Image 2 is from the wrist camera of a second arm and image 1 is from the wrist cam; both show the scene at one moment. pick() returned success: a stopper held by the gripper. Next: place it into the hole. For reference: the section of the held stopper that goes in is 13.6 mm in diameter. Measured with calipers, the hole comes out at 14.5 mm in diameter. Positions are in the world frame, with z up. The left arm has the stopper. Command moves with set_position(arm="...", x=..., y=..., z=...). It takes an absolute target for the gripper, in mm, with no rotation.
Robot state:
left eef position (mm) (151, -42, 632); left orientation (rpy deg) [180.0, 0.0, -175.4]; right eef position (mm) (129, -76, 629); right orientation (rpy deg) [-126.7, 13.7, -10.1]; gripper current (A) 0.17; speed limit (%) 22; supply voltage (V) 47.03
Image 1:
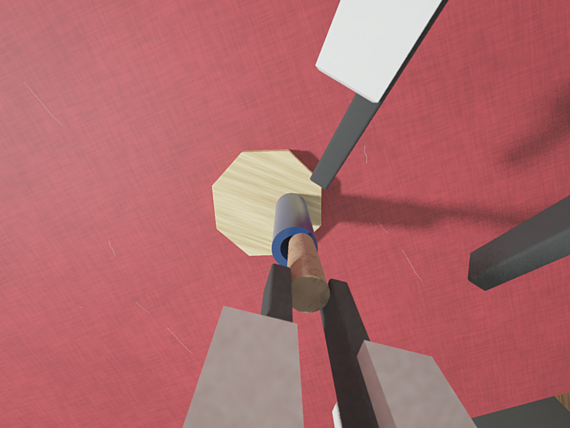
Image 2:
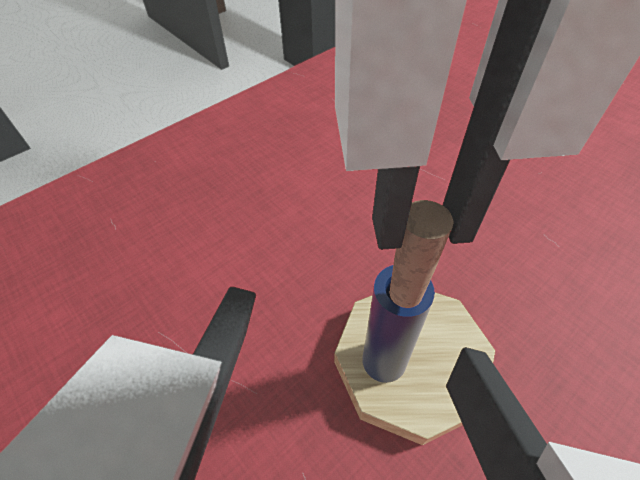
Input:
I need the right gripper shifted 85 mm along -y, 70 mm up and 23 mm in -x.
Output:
set_position(arm="right", x=106, y=-161, z=699)
